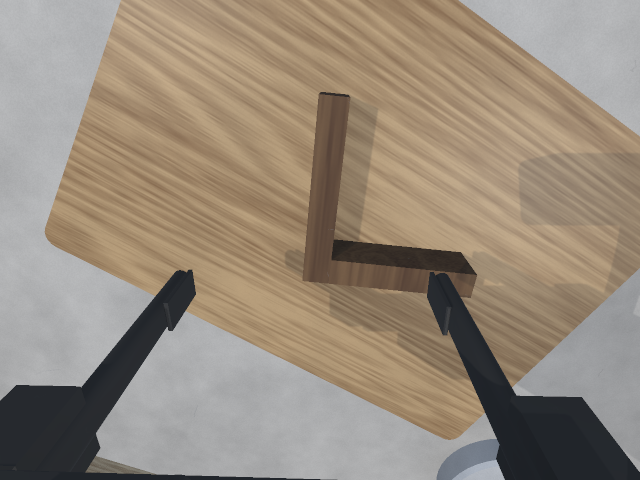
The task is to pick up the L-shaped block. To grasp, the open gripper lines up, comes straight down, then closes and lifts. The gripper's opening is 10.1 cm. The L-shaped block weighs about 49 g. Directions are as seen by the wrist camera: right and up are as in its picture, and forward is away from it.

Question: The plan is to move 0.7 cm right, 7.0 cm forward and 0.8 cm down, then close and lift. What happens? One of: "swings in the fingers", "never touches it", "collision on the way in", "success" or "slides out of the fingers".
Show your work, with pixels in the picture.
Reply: Open fingertips: (242, 283) and (407, 285)
Their height above the table: 1.5 cm
Way in: a finger hits the L-shaped block at (413, 289).
Answer: collision on the way in
